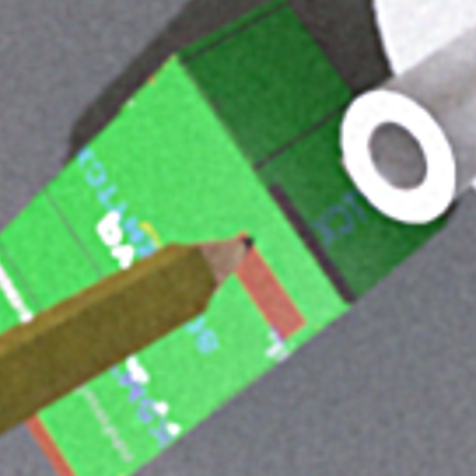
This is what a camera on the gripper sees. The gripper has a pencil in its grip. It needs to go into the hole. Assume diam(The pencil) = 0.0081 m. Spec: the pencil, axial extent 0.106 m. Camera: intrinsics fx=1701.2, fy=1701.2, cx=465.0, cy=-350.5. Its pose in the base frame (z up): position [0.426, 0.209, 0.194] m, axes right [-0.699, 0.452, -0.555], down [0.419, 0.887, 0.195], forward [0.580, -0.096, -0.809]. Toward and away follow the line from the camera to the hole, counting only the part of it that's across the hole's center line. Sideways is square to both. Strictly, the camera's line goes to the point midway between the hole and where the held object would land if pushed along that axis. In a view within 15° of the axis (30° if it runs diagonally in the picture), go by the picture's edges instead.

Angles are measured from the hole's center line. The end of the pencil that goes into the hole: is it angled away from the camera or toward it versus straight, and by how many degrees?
Away from the camera, 6°
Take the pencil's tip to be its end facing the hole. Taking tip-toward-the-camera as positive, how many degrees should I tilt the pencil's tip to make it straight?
6 degrees
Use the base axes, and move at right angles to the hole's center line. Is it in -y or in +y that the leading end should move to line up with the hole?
+y
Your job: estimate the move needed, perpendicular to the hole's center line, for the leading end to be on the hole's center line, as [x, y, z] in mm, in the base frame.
[-0.4, 2.0, 0.0]
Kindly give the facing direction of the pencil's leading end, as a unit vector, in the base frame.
[0.09, 0.10, -0.99]
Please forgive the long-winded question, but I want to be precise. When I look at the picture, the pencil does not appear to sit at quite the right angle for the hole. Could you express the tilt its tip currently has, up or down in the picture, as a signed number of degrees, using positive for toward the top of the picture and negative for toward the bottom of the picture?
-4°
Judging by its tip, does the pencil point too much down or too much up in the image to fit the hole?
down
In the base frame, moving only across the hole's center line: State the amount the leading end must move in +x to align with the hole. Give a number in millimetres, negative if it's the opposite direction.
-0.4
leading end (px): [252, 240]
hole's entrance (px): [397, 156]
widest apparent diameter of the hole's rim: 78 px
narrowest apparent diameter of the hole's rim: 54 px
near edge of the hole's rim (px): [419, 140]
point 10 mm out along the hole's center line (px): [347, 193]
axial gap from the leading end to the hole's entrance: 25.4 mm
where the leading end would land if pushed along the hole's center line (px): [387, 142]
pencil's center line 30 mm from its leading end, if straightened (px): [49, 387]
